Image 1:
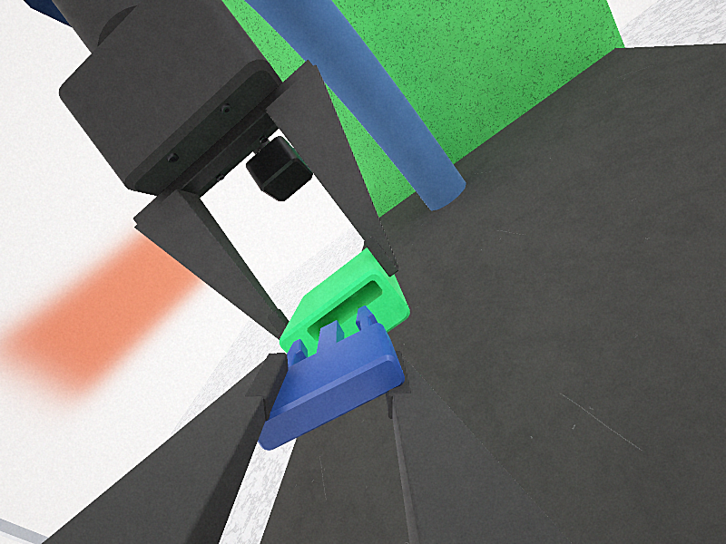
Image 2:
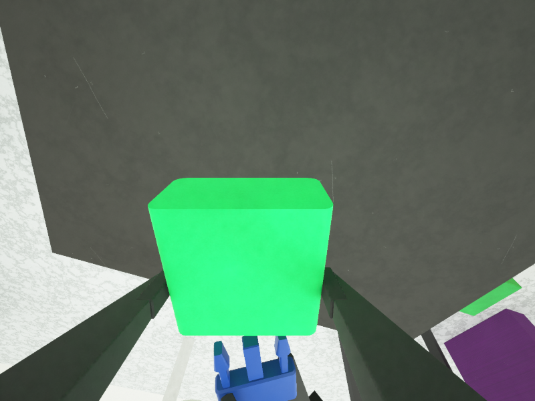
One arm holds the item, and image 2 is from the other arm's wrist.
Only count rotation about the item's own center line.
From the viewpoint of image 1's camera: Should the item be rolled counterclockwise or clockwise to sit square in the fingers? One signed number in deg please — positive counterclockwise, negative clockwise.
-26
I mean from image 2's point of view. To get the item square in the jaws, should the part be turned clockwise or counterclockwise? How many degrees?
Counterclockwise, 26 degrees
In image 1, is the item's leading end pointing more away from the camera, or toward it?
Away
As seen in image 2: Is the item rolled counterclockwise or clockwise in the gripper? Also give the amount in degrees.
Clockwise, 26 degrees
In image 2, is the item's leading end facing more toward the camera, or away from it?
Toward
